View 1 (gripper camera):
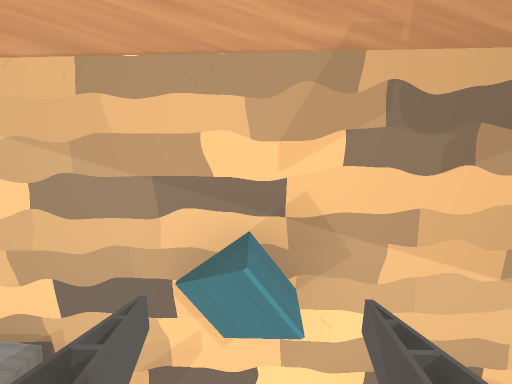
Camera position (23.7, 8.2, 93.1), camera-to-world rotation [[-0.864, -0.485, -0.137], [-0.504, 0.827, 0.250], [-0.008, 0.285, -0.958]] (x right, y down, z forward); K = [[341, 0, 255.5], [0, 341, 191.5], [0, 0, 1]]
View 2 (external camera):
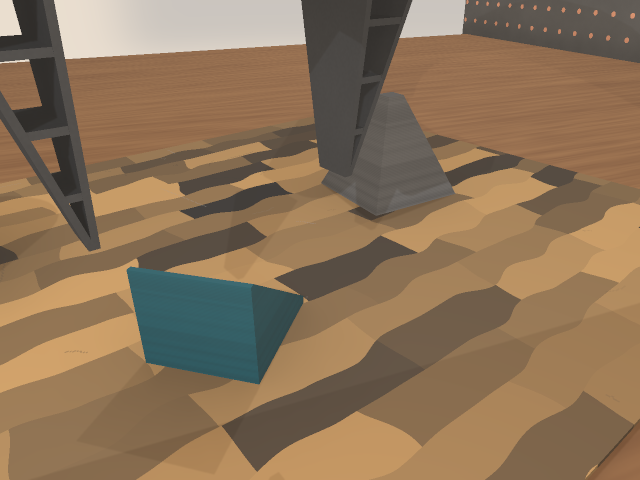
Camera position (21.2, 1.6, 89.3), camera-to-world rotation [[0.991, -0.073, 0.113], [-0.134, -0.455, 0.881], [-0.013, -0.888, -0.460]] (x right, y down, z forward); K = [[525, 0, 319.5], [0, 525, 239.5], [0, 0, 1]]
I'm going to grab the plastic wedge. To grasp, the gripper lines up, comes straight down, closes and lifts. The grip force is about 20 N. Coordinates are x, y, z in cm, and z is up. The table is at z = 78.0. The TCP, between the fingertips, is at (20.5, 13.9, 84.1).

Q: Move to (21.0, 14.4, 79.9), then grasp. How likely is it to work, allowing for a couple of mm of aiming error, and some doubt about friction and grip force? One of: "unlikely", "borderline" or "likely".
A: unlikely

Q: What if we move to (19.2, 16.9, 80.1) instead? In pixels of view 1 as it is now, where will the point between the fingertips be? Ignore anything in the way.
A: (246, 319)

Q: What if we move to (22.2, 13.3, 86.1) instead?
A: (204, 316)
